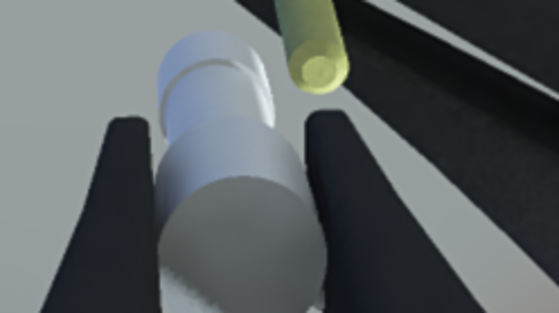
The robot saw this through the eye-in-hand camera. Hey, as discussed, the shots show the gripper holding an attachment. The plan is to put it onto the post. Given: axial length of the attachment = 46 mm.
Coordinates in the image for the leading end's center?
(211, 83)

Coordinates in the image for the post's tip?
(319, 72)

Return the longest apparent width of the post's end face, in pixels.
35

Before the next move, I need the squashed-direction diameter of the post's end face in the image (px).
32

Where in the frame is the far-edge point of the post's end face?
(322, 87)

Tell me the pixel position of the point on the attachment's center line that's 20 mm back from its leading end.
(222, 148)

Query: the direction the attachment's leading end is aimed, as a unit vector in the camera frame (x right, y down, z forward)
[0.02, -0.07, 1.00]

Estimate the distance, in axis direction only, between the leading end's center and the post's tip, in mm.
1.8

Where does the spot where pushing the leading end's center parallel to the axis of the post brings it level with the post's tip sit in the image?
(209, 73)

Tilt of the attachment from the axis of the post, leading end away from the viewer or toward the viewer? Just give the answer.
away

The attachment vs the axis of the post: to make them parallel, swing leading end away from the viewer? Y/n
no
